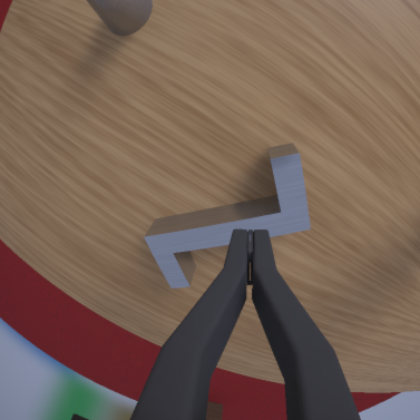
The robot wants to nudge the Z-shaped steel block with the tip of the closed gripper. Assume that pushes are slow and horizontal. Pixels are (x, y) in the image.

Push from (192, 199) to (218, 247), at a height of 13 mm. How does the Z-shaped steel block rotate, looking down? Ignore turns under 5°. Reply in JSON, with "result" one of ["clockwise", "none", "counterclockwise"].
{"result": "counterclockwise"}
